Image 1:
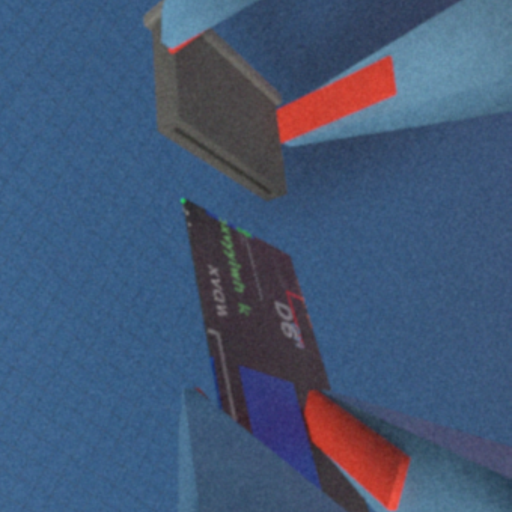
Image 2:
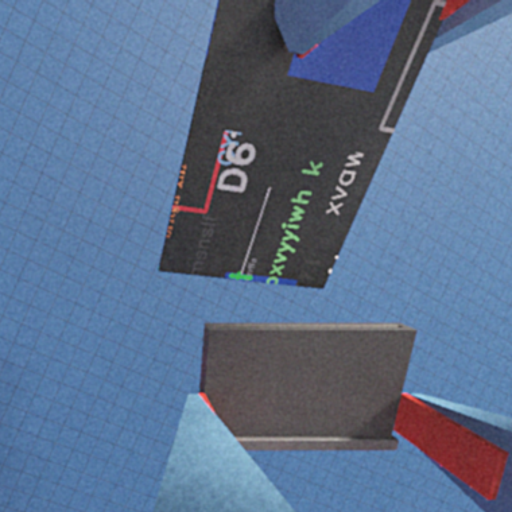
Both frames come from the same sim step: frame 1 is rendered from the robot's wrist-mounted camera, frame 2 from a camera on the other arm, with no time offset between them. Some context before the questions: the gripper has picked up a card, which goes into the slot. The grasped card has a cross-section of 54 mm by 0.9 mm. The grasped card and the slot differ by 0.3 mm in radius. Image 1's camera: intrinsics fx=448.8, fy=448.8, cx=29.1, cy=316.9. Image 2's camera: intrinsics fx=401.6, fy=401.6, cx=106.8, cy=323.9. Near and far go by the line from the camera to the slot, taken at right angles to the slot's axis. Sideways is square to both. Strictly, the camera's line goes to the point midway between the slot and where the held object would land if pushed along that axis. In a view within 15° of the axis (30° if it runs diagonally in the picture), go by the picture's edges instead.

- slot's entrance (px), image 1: (229, 166)
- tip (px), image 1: (239, 228)
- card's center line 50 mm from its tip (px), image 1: (275, 369)
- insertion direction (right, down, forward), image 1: [0.03, -0.97, 0.25]
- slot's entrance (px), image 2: (307, 326)
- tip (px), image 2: (243, 280)
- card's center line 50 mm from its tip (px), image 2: (305, 93)
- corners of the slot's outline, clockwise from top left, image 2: (218, 325), (395, 325), (398, 327), (219, 327)
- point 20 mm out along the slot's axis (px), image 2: (318, 258)
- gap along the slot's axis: 12.3 mm
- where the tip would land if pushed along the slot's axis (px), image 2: (239, 318)
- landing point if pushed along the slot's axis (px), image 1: (236, 195)
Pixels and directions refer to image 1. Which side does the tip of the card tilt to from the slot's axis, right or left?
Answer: left
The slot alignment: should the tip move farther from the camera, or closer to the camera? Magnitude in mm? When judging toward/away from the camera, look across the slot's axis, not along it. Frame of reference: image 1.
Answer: closer, 19.5 mm
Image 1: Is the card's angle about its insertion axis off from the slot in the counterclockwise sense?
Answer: Yes.
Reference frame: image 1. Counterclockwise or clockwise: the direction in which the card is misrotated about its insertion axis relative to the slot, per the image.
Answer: counterclockwise
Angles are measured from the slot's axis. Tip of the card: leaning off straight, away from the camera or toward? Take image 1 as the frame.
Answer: Away
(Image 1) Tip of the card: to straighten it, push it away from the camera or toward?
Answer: Toward
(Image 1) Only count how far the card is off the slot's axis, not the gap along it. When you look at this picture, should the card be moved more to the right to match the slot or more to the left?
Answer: left
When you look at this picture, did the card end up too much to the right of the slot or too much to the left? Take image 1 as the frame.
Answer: right
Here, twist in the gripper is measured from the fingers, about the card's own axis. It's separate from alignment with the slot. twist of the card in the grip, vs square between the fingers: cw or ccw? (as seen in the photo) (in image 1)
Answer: cw
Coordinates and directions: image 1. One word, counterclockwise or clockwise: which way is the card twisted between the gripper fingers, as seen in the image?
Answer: clockwise
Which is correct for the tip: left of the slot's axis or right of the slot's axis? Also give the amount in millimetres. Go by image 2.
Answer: left, 19.6 mm
